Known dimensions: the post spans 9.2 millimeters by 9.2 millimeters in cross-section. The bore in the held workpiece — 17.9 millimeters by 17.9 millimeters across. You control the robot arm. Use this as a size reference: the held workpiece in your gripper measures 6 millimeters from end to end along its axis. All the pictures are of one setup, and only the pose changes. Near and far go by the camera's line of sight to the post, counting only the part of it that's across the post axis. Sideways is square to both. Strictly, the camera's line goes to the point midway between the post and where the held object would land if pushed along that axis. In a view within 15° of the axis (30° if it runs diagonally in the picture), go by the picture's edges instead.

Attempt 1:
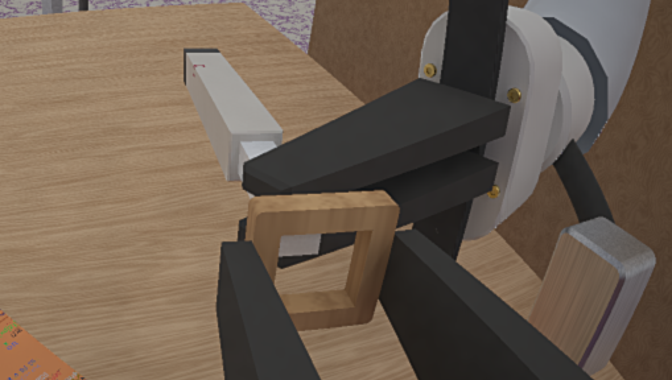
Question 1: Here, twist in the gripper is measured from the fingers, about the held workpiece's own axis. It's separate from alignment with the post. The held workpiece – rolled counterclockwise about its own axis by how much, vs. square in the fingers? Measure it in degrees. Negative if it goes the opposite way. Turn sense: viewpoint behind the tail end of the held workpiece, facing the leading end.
0

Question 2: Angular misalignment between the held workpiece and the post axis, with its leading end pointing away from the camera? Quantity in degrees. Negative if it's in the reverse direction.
0

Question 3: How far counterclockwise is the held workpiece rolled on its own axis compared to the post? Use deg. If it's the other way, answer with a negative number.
0
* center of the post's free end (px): (300, 236)
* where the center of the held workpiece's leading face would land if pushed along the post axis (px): (300, 236)
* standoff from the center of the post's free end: 7.5 mm

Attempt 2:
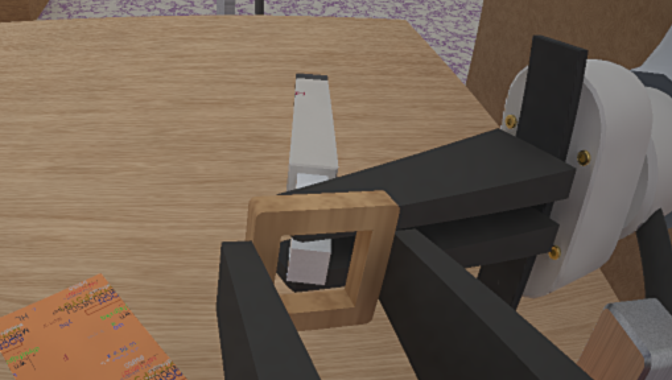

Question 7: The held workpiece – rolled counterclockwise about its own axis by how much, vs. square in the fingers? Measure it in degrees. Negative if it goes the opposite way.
0

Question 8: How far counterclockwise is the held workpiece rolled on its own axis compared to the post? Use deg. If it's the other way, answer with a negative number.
-1
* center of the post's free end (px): (308, 267)
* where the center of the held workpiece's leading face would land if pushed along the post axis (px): (312, 216)
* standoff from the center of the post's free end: 16.3 mm
